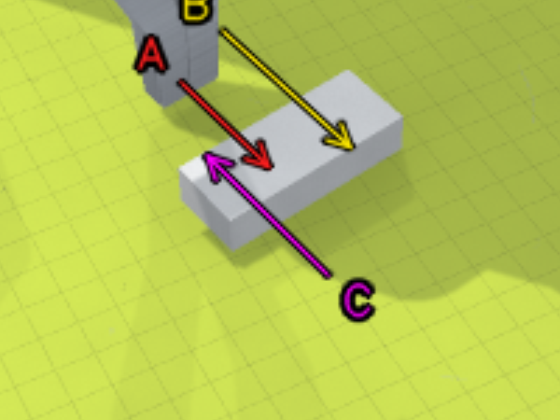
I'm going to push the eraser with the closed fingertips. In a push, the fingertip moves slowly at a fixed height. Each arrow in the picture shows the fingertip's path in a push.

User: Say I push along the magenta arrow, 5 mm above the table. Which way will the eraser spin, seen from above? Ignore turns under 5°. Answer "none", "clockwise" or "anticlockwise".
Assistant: clockwise
